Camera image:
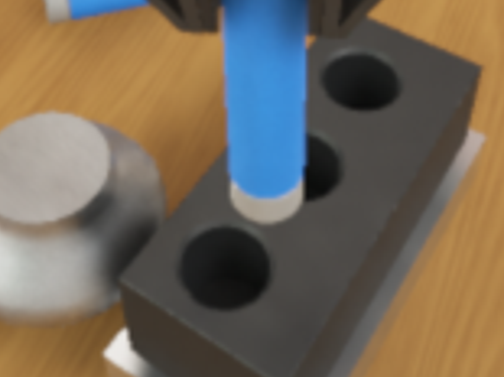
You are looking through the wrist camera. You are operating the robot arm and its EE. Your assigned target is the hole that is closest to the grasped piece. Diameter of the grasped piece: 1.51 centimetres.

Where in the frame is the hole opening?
[225, 263]
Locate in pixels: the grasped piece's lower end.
[266, 194]
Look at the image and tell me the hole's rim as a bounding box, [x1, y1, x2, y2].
[179, 223, 270, 306]
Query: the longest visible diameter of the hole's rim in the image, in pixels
91 px
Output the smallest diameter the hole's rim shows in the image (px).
83 px
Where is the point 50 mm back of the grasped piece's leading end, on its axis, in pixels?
[264, 23]
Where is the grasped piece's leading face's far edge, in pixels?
[265, 169]
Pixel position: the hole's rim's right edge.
[270, 263]
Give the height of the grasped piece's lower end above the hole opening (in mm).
31 mm
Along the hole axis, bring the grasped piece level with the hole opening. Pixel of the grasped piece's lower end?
[265, 274]
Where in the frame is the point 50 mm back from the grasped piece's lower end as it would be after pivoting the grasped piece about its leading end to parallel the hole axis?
[269, 27]
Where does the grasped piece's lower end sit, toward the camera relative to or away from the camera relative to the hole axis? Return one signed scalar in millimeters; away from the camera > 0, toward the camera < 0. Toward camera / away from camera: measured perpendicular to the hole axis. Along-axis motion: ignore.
-3
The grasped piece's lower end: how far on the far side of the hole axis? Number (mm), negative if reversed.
-3
